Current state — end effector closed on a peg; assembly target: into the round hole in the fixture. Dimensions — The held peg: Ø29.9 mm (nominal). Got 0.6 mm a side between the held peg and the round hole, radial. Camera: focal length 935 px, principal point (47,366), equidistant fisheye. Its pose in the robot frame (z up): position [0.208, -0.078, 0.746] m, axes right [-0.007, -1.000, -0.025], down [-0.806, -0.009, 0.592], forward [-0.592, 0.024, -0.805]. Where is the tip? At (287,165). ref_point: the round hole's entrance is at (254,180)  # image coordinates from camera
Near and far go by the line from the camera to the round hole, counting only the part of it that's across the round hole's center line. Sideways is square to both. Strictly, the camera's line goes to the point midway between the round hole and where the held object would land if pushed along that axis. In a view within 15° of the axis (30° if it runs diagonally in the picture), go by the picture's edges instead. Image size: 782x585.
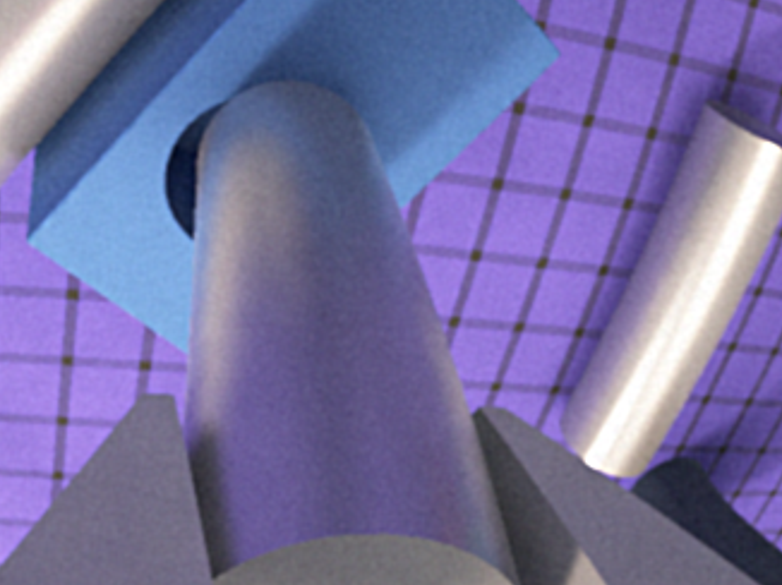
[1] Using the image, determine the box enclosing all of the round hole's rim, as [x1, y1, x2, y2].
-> [164, 95, 341, 258]

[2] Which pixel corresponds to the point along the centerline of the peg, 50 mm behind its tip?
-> (312,329)

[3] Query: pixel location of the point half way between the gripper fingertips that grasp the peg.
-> (317,449)

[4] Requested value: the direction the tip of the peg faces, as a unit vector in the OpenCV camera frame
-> [0.16, -0.58, 0.80]

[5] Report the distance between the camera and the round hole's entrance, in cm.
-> 16.2 cm

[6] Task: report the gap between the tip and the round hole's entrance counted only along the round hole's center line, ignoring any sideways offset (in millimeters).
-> 3.2 mm

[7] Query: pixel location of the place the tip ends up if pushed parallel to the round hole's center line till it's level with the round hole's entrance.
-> (283,158)

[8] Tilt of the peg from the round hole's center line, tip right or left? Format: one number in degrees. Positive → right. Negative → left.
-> +7

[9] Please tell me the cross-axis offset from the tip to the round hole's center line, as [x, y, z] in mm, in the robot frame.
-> [-4.3, 4.8, 0.0]

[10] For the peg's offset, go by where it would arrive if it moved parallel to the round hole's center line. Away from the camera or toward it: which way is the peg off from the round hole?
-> toward

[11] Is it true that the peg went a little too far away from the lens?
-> No

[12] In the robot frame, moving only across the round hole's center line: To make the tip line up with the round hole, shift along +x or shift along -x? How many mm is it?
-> -x, 4.3 mm

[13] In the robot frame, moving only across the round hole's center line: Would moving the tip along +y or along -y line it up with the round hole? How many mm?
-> +y, 4.8 mm

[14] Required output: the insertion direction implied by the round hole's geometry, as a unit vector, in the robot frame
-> [0.00, 0.00, -1.00]

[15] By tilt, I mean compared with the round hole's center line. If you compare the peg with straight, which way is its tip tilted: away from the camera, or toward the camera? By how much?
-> Away from the camera, 4 degrees

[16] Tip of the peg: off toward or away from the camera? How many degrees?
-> Away, 4°
